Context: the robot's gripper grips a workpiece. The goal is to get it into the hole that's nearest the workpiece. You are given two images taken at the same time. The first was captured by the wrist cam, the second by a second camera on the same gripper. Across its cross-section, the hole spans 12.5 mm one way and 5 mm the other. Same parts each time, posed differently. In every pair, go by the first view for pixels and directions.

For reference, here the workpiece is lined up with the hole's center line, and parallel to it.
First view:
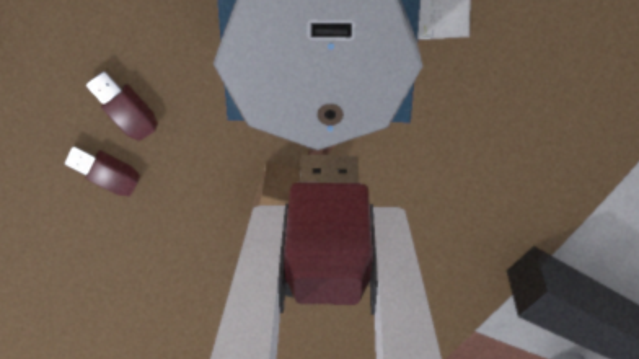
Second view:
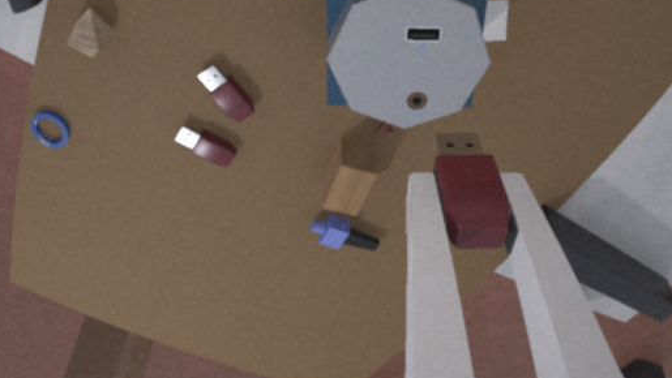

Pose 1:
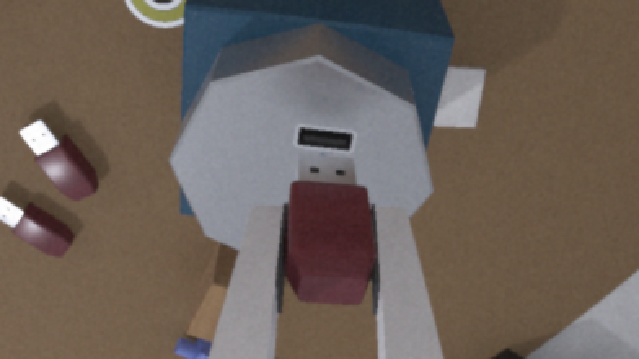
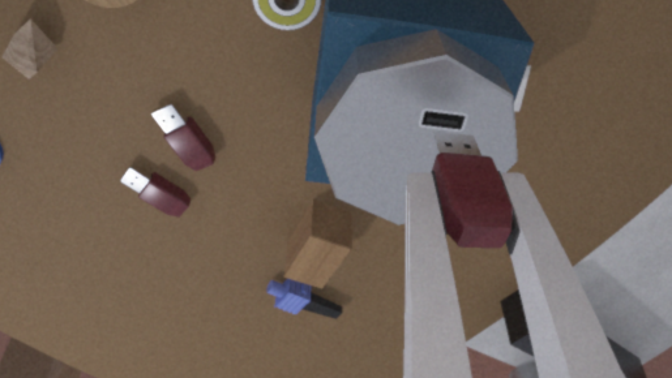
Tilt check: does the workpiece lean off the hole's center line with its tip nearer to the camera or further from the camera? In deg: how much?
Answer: 0°
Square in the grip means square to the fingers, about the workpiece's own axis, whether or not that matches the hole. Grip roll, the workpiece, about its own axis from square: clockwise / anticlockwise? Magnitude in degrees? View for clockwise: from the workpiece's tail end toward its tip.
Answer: 8° clockwise
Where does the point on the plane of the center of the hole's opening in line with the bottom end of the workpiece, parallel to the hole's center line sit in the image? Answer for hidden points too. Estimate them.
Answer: [325, 132]
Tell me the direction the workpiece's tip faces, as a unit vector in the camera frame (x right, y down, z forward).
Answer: [-0.01, -0.56, 0.83]

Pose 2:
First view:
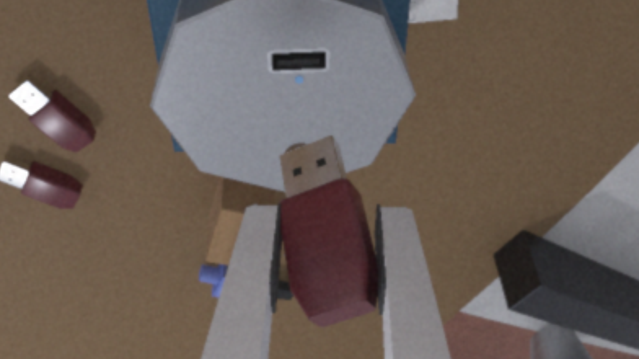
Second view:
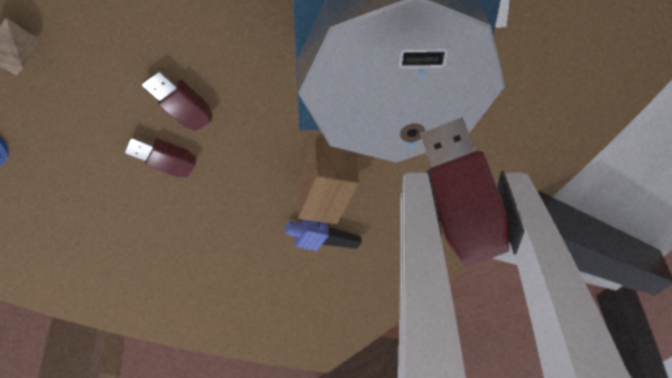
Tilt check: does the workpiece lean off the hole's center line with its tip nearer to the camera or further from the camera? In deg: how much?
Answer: 11° nearer
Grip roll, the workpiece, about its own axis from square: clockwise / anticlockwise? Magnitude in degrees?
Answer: 23° anticlockwise
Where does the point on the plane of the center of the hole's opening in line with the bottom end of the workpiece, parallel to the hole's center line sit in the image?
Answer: [303, 78]
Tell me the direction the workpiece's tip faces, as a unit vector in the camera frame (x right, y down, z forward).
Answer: [-0.16, -0.79, 0.59]

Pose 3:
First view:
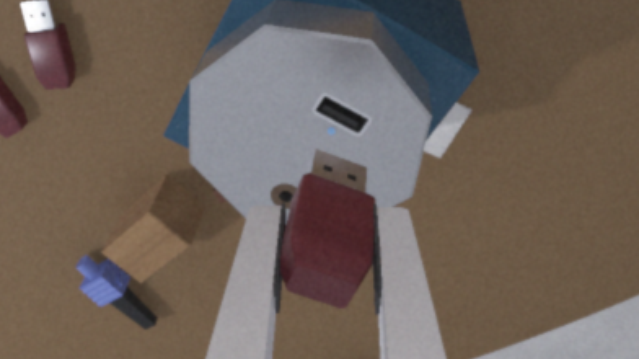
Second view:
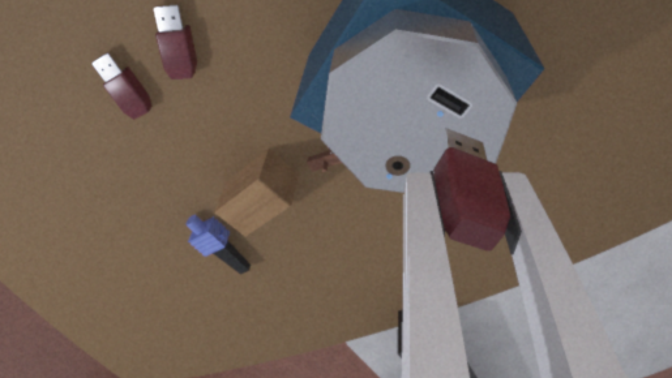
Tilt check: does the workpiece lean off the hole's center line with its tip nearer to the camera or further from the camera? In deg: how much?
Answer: 0°
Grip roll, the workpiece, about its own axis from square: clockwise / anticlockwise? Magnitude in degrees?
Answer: 20° clockwise
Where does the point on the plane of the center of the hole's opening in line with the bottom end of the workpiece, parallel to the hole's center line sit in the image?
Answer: [344, 110]
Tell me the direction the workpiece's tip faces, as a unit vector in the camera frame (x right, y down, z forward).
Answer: [0.11, -0.54, 0.83]

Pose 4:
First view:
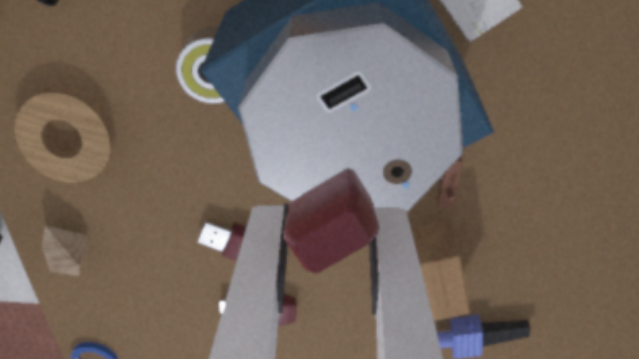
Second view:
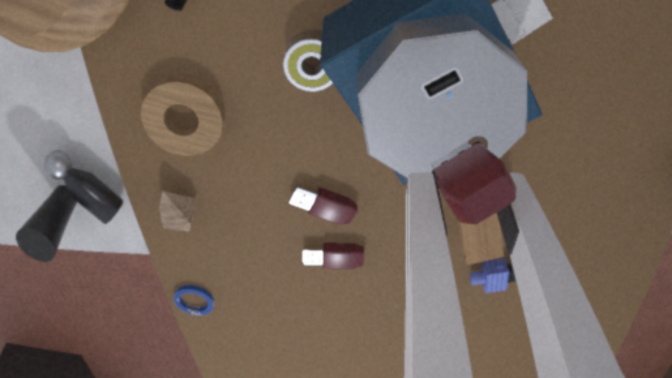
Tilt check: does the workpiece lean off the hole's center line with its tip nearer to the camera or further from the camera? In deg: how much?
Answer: 20° further
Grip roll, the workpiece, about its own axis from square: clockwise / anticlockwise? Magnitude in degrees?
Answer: 32° anticlockwise
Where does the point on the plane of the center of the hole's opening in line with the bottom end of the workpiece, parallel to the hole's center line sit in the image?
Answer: [330, 104]
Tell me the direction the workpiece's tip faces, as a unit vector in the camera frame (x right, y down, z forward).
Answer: [0.03, -0.18, 0.98]
